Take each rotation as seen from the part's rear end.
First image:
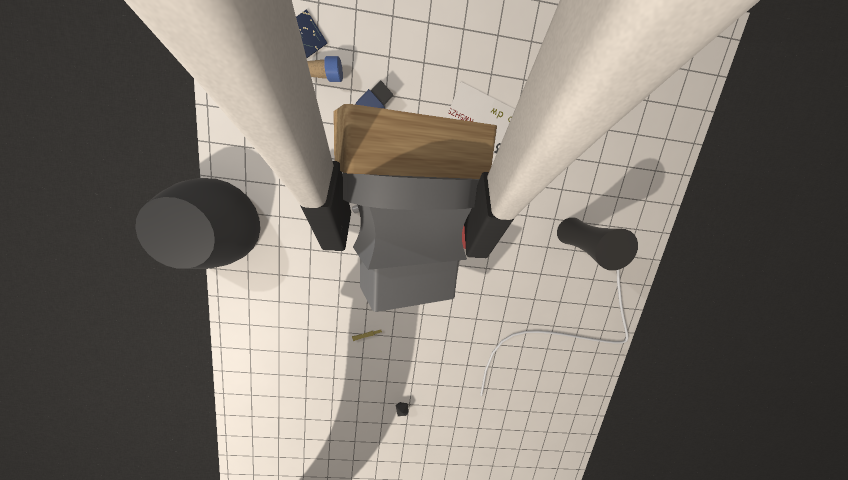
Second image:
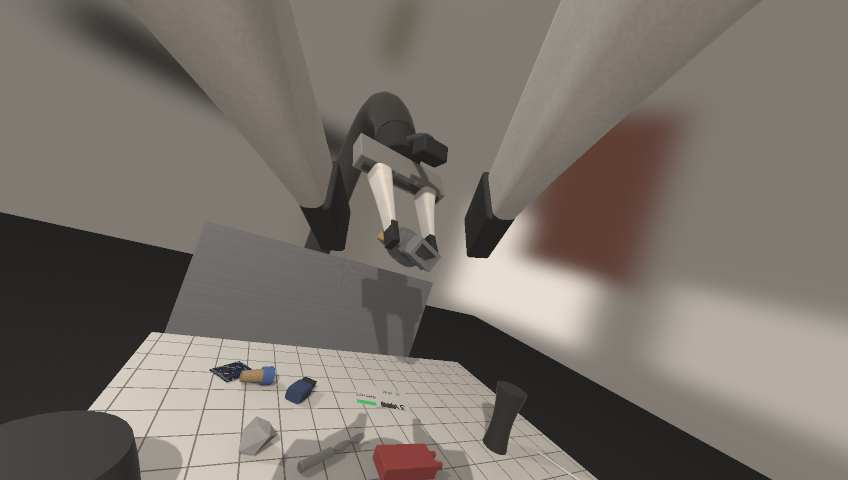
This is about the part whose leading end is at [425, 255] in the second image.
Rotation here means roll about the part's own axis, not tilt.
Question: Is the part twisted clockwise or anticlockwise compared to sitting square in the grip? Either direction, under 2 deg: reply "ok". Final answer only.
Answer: Anticlockwise
